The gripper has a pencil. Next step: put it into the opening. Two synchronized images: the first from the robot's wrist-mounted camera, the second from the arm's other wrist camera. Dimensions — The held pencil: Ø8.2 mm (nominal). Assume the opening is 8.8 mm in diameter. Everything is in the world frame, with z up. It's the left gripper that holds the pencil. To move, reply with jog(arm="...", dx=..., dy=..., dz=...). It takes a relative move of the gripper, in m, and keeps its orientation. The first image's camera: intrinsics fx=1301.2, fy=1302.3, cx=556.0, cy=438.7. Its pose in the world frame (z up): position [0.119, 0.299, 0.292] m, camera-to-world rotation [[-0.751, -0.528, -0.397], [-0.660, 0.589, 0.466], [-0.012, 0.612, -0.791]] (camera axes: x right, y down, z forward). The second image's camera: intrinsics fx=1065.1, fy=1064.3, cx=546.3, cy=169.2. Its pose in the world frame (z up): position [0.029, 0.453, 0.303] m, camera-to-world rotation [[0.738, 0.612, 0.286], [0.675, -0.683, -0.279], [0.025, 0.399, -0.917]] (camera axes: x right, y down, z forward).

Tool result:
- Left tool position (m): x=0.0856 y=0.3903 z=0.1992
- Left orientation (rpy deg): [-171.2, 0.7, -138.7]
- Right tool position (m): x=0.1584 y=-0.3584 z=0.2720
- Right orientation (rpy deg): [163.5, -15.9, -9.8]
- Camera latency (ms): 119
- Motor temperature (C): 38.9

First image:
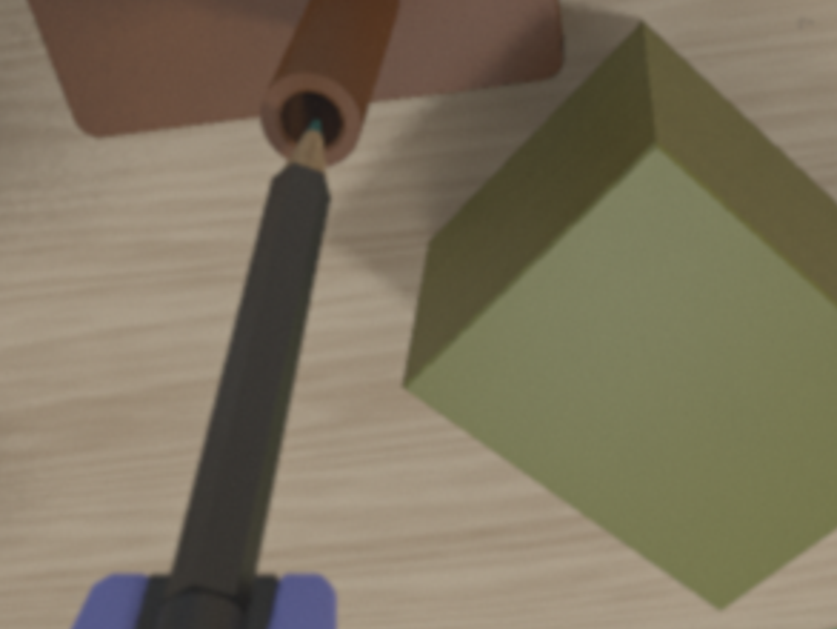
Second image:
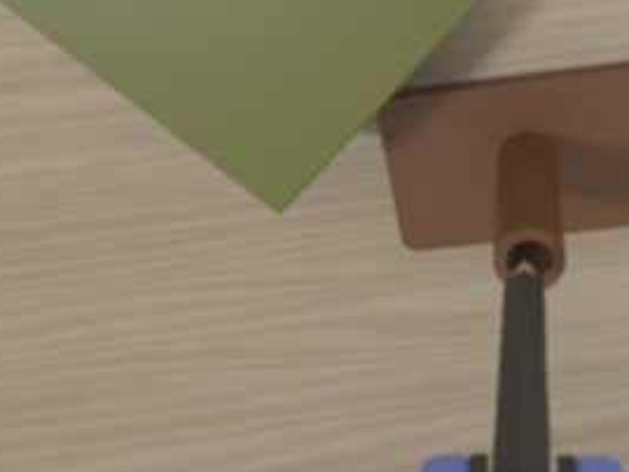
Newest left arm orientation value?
[-171.2, 0.7, -138.7]
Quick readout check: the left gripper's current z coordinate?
0.1992 m
